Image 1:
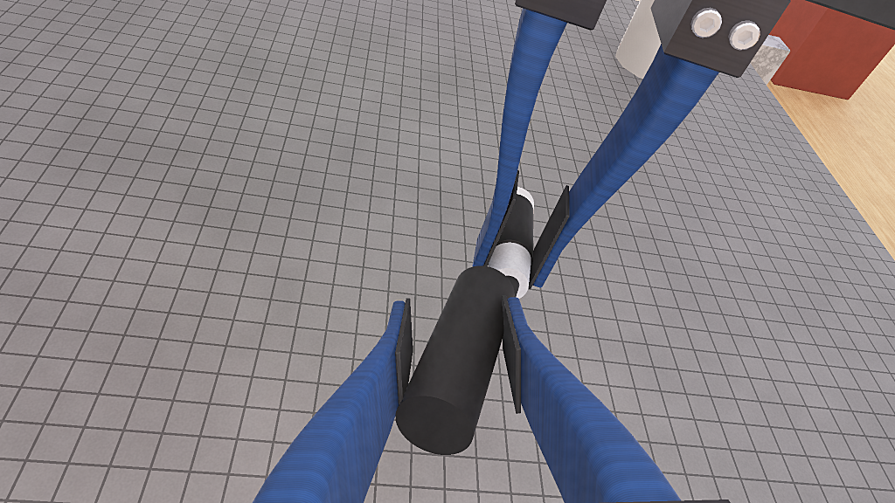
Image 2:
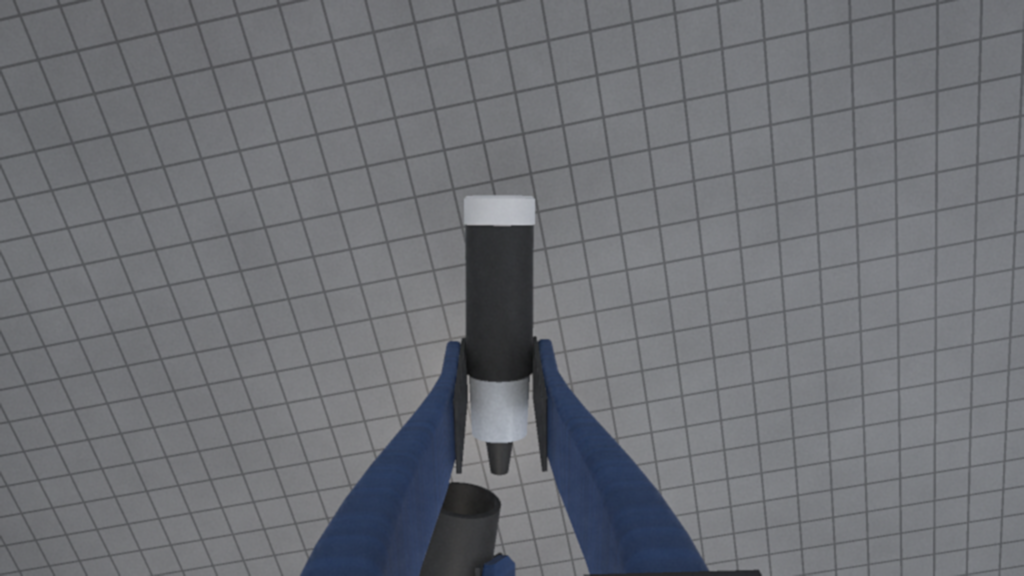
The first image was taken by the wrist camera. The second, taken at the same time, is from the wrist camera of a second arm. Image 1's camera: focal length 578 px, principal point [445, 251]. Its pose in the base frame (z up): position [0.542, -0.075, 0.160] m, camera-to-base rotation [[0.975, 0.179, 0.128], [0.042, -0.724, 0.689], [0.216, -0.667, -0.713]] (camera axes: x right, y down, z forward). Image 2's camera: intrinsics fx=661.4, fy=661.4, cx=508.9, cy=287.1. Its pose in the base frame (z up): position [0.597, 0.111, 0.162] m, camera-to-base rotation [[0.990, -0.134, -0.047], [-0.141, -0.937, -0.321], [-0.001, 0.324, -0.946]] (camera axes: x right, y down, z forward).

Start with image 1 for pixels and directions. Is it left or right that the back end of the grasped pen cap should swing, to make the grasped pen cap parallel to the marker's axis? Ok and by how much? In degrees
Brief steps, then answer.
Leading end at [484, 290]
30 mm back along its center line: [457, 364]
If it were straight, that would be at [475, 368]
The difference has a component of 18.3 px left
At about 4.4 px/mm, that's 18.3 / 4.4 = 4.2 mm
Its back end leans asin(4.2 / 30) = 8° that way, so its leading end points right
Answer: Right, 8 degrees
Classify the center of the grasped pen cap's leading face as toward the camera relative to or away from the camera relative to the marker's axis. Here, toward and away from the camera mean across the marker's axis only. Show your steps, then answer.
Image 1: leading end at [484, 290], marker at [506, 302]
Image 2: leading end at [463, 498], marker at [499, 471]
Let g be the gap along the axis, d the offset away from image 1's camera, and s the offset to the right in image 1
s ≈ -6.3 mm
In image 1 it looks -2.8 mm out along the axis: 0.61 g + 0.79 d + 0.03 s = -2.8
In image 2 it looks 5.5 mm out along the axis: 0.93 g - 0.37 d + 0.09 s = 5.5
Solving: g = 4.0 mm, d = -6.4 mm
Answer: Toward
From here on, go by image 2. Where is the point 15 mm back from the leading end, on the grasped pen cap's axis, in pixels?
[454, 563]
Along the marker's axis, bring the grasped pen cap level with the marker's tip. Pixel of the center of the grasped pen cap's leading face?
[463, 480]
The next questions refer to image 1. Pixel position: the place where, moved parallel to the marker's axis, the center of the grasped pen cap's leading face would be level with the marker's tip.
[485, 282]
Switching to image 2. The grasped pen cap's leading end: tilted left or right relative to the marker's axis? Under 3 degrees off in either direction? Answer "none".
Right
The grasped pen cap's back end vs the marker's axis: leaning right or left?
Left
